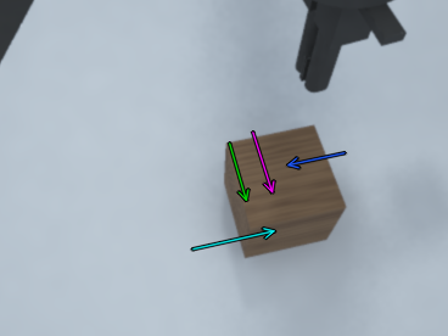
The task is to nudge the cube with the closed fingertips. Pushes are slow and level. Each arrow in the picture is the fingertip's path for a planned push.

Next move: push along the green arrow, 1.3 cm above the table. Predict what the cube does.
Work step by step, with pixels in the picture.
The push goes from [229, 143] to [246, 200].
In the picture, it goes mostly down.
The center of mass is at [278, 193]. Projected to the push's height, it's at [275, 202].
The push's line passes left of the center of mass.
Pushing down, left of the center of mass, turns it counterclockwise.
Answer: It slides, and turns counterclockwise by about 35° (seen from above).
